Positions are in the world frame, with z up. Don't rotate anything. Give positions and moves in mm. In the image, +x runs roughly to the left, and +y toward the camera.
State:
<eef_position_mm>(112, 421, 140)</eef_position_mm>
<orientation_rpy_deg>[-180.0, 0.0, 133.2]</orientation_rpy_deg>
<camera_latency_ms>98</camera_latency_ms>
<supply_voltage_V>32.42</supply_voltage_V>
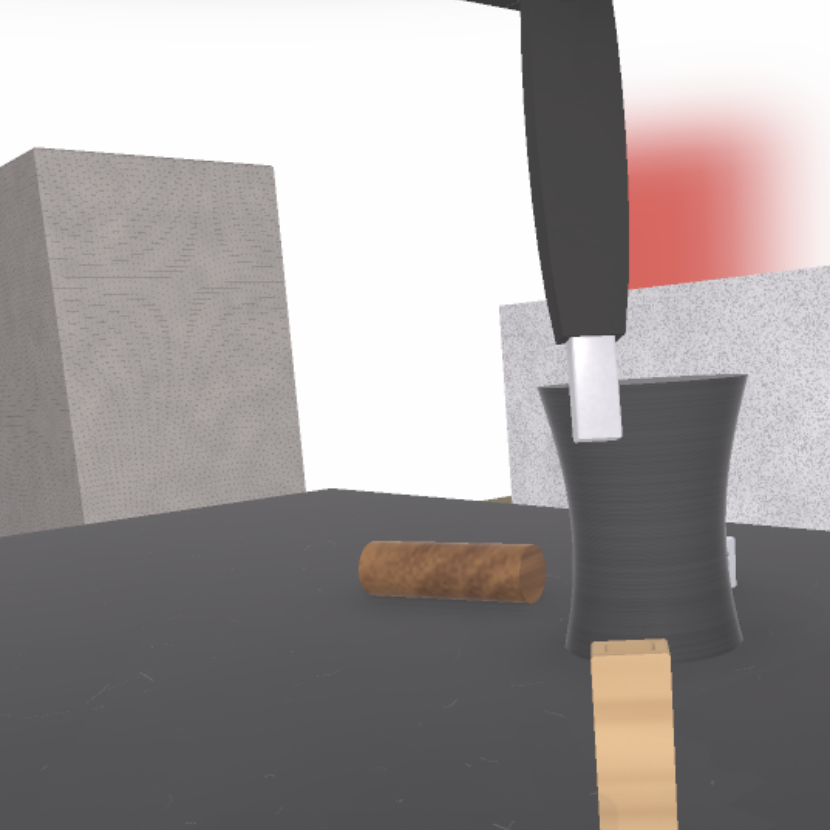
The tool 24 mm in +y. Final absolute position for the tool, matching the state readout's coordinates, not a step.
(112, 445, 140)
